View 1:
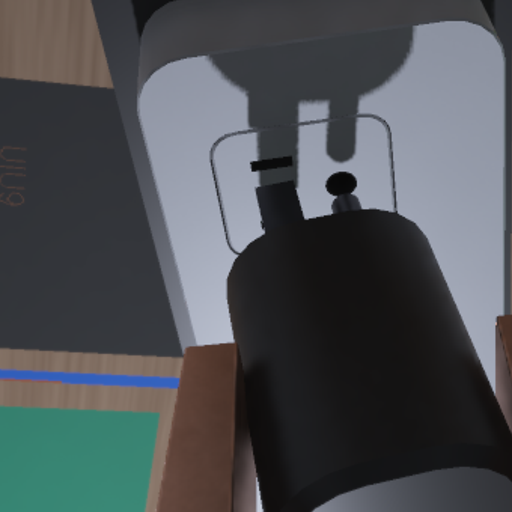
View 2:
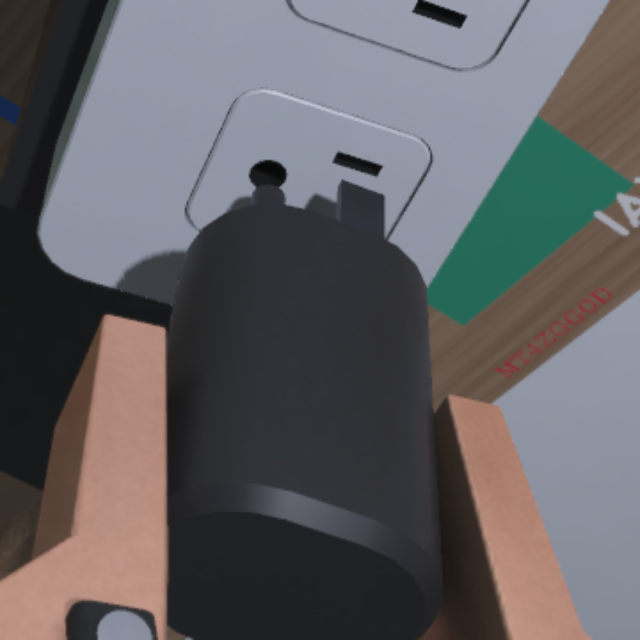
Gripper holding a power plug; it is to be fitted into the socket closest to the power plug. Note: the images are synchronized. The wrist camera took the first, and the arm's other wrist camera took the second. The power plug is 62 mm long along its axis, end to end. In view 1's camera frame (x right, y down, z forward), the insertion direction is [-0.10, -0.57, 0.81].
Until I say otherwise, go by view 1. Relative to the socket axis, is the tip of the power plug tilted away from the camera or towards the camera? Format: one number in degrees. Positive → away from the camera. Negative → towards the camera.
0
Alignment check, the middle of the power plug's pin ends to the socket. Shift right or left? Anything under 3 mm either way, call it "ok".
ok
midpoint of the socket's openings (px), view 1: (306, 189)
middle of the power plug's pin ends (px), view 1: (309, 210)
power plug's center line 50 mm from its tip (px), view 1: (382, 455)
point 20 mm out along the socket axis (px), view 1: (319, 270)
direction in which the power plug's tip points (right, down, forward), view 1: [-0.19, -0.55, 0.81]
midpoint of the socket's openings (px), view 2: (306, 187)
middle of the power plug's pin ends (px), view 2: (308, 210)
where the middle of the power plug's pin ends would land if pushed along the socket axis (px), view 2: (306, 186)
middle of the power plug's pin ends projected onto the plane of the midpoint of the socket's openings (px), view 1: (306, 189)
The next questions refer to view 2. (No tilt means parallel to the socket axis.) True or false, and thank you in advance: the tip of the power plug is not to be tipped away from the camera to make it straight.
True
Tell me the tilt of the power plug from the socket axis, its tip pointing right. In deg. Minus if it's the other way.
5
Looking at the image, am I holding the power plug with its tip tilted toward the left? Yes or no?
No
